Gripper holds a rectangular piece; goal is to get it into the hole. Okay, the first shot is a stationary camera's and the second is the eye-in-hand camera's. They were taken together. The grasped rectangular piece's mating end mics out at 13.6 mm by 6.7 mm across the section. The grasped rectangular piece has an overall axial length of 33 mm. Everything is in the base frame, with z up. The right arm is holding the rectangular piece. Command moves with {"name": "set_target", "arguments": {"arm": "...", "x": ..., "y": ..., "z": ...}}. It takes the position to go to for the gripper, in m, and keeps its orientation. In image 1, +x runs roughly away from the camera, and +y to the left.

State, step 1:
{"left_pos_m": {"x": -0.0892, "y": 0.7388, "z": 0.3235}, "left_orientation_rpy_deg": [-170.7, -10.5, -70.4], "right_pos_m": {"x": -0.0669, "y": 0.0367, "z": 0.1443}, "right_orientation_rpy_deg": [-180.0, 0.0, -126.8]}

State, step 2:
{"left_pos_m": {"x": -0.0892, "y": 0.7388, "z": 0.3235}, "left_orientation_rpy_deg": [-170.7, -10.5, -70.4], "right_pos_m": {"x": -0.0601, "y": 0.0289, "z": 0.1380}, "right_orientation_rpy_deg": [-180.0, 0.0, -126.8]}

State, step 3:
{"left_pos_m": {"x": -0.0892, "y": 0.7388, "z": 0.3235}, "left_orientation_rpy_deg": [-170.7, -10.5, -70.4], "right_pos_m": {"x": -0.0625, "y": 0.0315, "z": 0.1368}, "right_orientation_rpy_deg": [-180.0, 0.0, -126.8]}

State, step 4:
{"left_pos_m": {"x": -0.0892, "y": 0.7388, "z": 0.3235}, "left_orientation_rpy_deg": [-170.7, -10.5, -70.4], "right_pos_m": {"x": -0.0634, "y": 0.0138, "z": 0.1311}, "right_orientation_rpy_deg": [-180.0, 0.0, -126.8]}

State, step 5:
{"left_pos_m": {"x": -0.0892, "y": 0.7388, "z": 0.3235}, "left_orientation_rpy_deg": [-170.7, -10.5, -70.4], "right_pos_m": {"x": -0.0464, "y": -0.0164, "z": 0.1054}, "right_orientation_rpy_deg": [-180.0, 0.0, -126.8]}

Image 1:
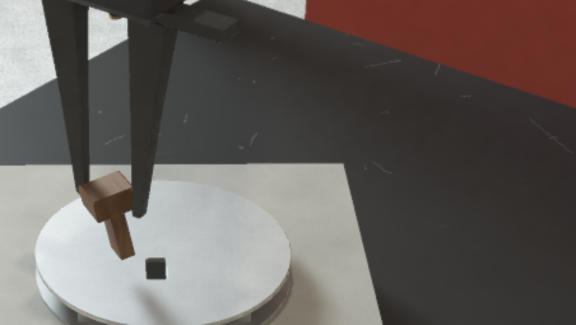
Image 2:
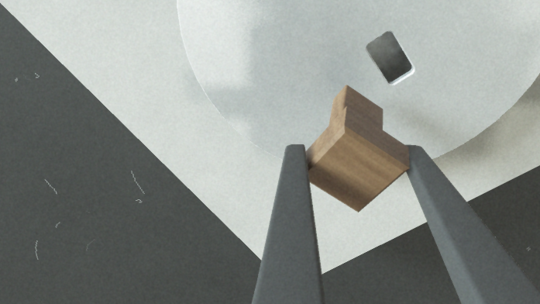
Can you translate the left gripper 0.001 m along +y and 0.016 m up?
{"name": "set_target", "arguments": {"arm": "left", "x": -0.0892, "y": 0.7398, "z": 0.3395}}
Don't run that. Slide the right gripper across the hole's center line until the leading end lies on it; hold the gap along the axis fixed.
{"name": "set_target", "arguments": {"arm": "right", "x": -0.0446, "y": -0.0307, "z": 0.1054}}
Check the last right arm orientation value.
[-180.0, 0.0, -126.8]
